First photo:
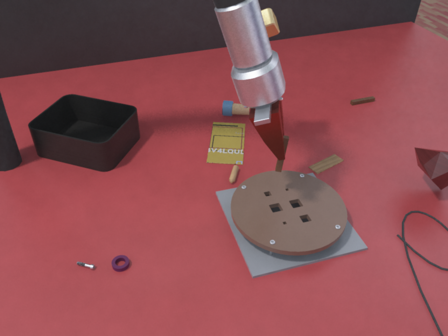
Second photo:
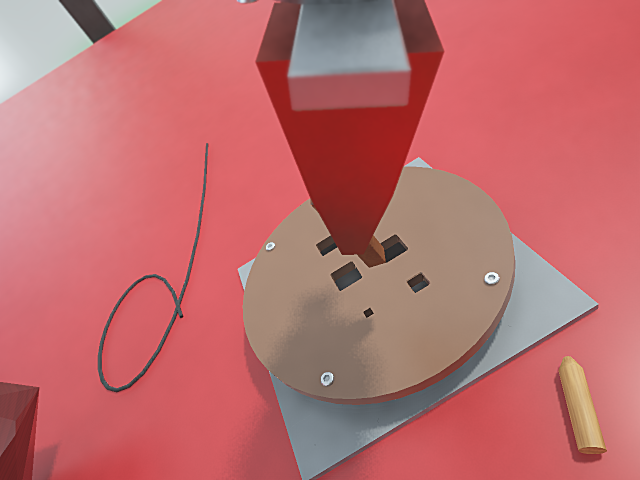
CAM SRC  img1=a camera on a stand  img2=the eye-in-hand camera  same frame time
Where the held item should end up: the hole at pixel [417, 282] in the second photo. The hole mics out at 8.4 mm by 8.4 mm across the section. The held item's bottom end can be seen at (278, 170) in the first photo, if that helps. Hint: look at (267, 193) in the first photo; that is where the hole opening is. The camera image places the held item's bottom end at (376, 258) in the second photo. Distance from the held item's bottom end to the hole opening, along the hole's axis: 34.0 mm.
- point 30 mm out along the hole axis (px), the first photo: (269, 176)
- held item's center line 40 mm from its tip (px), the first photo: (284, 143)
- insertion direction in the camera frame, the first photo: [-0.02, 0.78, 0.63]
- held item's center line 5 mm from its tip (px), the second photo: (371, 252)
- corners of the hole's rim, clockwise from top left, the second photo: (406, 281), (420, 272), (430, 283), (414, 292)
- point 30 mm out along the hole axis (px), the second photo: (401, 243)
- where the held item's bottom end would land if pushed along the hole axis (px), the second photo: (398, 301)
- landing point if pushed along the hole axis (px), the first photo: (275, 190)
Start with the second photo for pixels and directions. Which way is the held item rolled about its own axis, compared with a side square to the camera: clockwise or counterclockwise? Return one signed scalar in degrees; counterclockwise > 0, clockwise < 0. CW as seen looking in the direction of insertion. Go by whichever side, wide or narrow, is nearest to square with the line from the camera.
-28
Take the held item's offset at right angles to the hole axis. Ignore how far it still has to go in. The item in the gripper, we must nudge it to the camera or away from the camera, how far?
Away from the camera, 5.4 mm.
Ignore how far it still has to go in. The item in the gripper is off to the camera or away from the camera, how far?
To the camera, 5.4 mm.
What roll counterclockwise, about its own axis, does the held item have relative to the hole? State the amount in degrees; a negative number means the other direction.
-24
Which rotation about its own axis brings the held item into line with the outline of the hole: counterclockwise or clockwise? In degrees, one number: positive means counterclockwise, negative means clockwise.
+24
